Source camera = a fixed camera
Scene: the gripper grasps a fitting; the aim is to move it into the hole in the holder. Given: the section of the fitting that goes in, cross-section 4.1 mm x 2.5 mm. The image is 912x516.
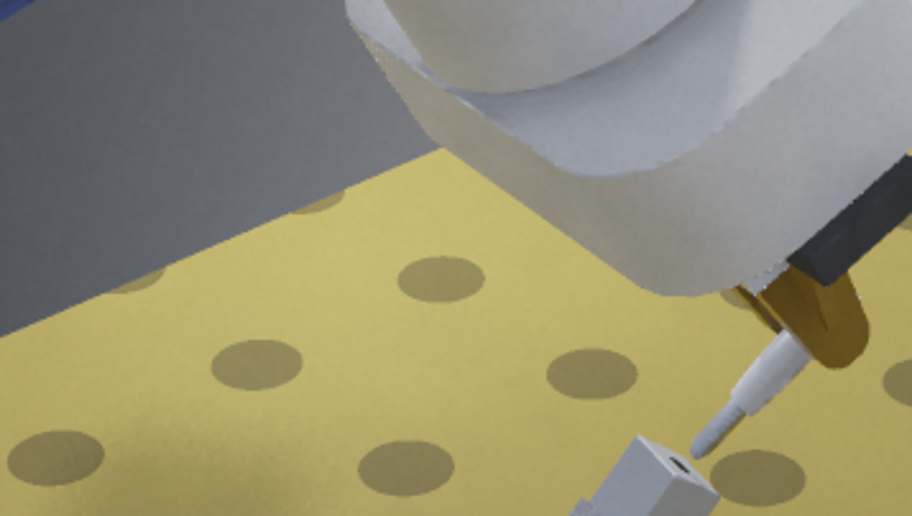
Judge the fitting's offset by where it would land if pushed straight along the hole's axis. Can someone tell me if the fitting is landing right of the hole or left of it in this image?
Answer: It's landing right of it.
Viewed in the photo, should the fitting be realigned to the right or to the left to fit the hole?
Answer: Left
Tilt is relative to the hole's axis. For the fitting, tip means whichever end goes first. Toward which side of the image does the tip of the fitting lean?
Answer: Left
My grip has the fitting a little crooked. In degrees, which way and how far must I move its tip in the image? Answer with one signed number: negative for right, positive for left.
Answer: -8°
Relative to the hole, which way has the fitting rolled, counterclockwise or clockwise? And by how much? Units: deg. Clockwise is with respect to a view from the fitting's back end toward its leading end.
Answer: Unclear from this view: probably between 31° clockwise and 15° counterclockwise. I'd look again from closer, or from another side.
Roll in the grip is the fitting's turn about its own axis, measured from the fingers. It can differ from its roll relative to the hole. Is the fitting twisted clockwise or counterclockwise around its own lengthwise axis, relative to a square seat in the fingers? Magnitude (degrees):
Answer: Can't tell exactly from this view: somewhere between 21° clockwise and 25° counterclockwise. I'd look again from closer, or from another side.
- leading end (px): (692, 456)
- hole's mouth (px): (679, 465)
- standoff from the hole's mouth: 2.2 mm
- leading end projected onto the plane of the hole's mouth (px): (684, 467)
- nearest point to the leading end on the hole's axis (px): (688, 453)
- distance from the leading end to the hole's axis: 1.2 mm
